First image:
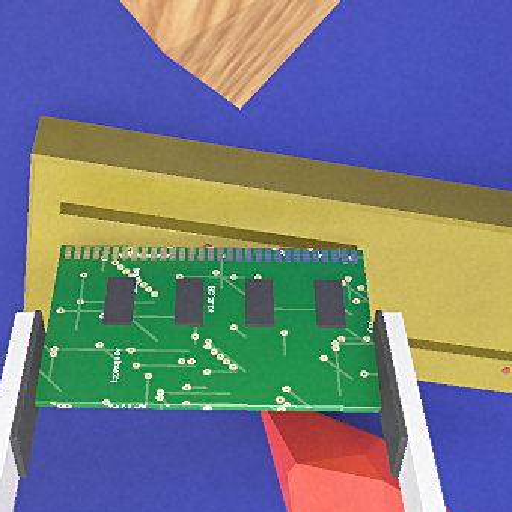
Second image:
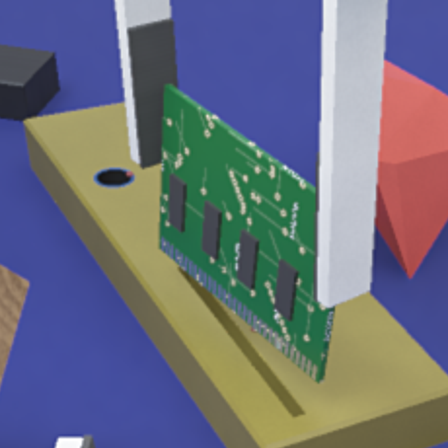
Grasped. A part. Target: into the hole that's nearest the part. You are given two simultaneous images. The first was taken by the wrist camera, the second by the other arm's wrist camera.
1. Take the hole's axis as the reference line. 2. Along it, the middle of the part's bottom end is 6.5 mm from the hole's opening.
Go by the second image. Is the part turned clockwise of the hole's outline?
No.
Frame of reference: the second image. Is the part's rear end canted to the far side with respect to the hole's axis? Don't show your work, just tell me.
Yes
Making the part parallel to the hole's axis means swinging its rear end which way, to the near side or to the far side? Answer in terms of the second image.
Near side
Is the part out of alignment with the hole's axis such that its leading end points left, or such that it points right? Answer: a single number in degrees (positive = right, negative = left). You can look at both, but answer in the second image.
-6
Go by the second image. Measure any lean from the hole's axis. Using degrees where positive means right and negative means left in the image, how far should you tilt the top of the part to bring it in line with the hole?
-6°
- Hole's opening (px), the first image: (211, 231)
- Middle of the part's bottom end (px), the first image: (211, 249)
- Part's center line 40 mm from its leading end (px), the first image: (207, 403)
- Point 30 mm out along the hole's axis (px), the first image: (211, 325)
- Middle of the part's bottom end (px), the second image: (236, 311)
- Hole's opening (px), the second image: (237, 334)
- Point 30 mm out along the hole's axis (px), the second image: (232, 221)
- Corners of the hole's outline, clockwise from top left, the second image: (176, 266), (188, 263), (306, 412), (293, 416)
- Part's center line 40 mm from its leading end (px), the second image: (250, 147)
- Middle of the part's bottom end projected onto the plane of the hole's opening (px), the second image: (237, 334)
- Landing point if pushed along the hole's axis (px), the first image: (211, 231)
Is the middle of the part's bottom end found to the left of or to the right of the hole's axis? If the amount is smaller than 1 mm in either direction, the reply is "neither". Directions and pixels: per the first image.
neither
